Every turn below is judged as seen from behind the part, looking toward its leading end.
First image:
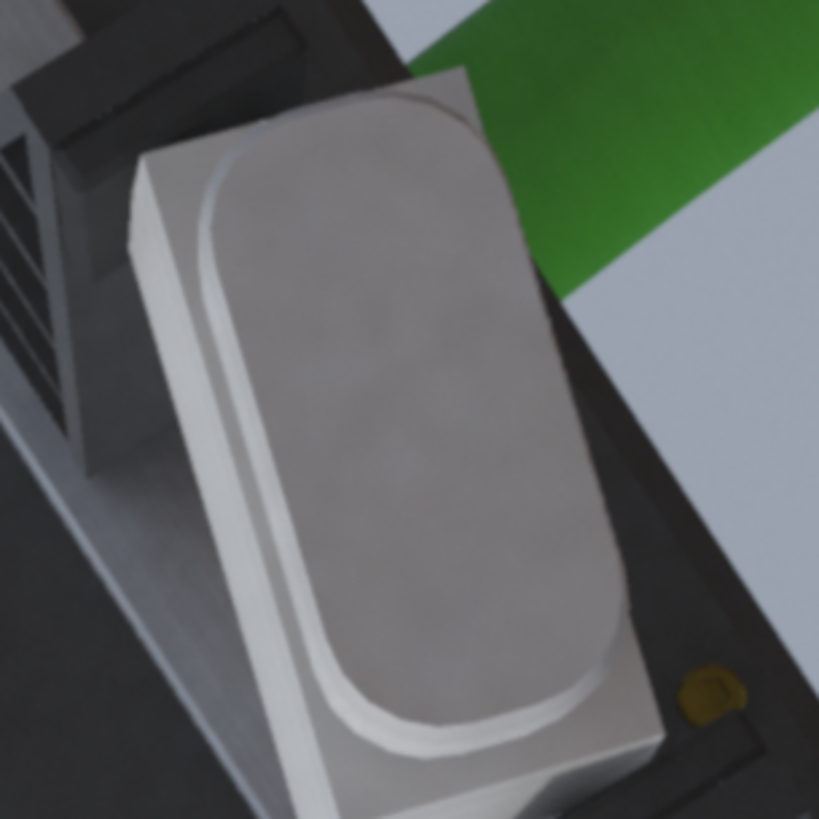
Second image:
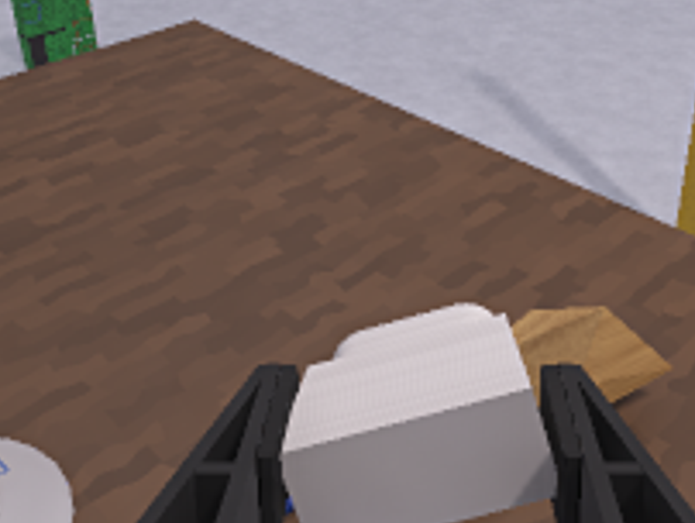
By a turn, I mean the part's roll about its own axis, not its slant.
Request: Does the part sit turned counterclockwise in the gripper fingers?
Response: yes
